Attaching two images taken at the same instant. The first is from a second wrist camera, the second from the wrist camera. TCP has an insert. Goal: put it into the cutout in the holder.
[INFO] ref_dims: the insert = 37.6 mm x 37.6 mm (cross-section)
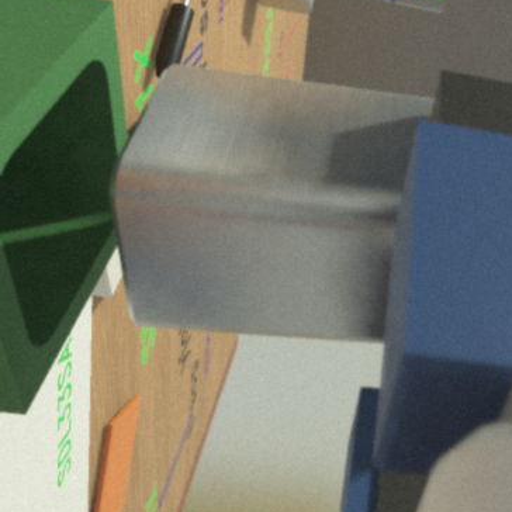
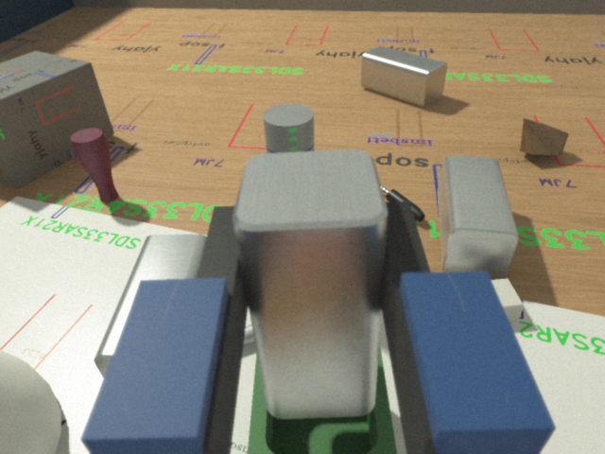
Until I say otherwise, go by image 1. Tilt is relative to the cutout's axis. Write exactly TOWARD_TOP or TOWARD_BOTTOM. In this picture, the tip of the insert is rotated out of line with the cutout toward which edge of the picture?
TOWARD_BOTTOM
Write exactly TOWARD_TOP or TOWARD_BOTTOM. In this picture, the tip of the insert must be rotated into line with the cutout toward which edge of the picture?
TOWARD_TOP
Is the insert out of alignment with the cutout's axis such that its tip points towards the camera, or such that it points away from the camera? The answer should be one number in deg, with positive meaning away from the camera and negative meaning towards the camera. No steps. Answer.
-1.2
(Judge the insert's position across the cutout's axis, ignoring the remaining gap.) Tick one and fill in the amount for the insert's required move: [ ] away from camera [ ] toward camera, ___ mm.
Toward camera, 3.8 mm
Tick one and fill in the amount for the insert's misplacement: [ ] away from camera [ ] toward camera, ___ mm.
Away from camera, 3.8 mm
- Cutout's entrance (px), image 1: (71, 200)
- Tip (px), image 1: (151, 192)
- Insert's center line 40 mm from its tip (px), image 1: (371, 215)
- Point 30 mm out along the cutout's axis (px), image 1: (248, 226)
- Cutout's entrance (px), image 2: (320, 401)
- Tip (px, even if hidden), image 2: (319, 371)
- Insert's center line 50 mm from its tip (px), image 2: (314, 270)
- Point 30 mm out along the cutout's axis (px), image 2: (319, 354)
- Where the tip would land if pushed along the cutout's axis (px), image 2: (320, 389)
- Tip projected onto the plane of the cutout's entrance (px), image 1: (83, 182)
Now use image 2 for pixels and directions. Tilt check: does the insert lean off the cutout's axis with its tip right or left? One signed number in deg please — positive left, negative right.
-1.4
